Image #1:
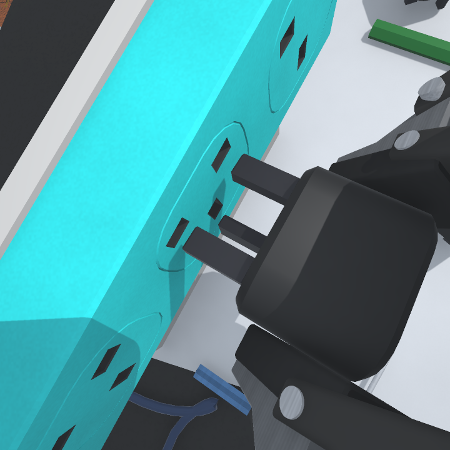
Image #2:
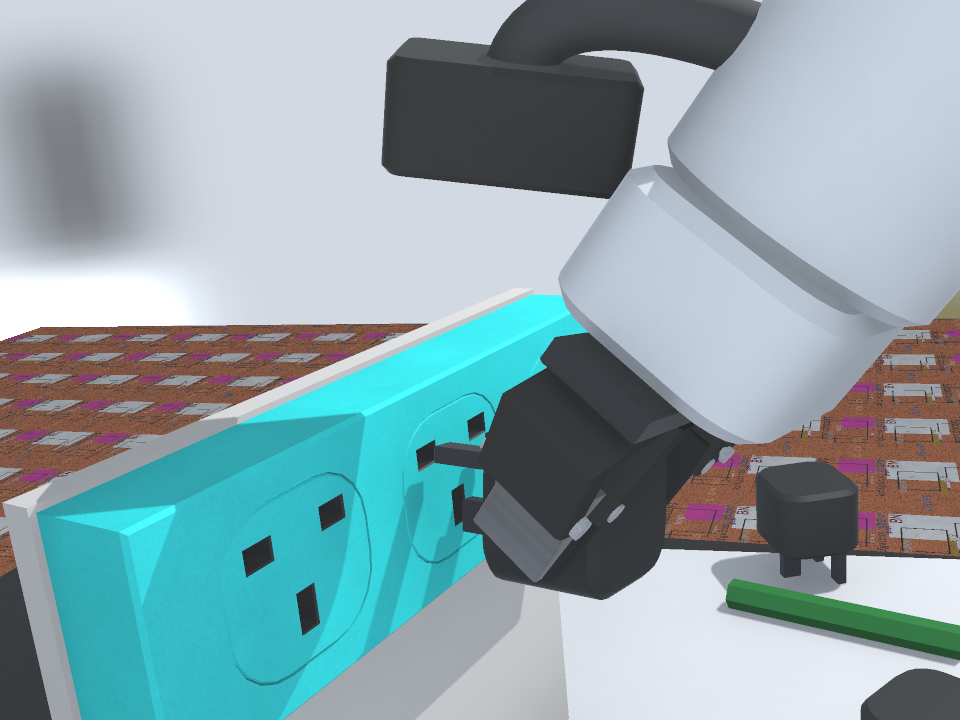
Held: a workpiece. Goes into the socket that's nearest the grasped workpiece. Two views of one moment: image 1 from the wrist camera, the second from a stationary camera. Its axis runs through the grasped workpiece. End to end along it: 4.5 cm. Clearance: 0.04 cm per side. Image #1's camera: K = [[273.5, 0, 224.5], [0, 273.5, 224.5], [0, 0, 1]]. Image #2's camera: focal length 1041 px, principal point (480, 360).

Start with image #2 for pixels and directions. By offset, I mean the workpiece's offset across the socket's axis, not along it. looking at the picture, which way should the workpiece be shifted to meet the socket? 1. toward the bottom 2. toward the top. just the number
2

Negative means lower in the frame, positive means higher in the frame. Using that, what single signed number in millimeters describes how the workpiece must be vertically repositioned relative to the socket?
+1 mm

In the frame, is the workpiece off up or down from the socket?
down

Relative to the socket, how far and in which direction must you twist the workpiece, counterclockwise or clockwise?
Twist it 11° counterclockwise.

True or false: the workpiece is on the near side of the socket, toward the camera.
True

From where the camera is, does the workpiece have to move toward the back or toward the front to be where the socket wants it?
back
